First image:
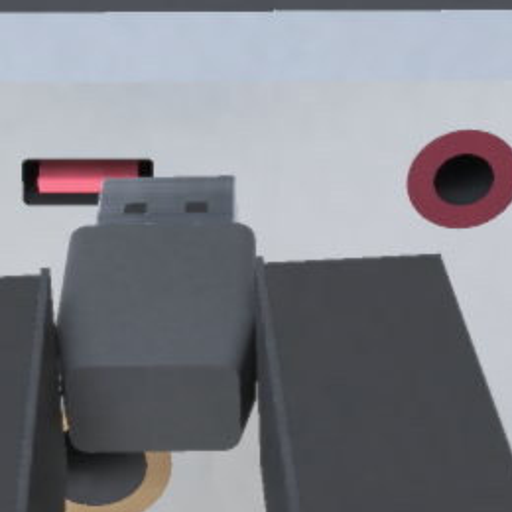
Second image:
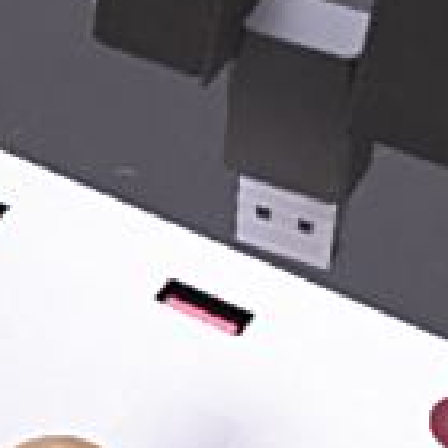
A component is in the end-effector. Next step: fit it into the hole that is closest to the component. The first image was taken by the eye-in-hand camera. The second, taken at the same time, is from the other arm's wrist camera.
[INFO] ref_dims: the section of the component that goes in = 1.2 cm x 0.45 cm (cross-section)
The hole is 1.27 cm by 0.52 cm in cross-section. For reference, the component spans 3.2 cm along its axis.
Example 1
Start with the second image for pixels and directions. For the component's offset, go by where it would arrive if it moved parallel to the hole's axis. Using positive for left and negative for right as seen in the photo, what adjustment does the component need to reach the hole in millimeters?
+8.8 mm

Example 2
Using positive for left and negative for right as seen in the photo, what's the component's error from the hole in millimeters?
-8.8 mm

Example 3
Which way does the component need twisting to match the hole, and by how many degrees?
Clockwise, 3°

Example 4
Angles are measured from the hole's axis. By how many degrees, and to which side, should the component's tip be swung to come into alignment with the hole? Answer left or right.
3 degrees, left

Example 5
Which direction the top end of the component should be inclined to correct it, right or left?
It should be inclined to the right.
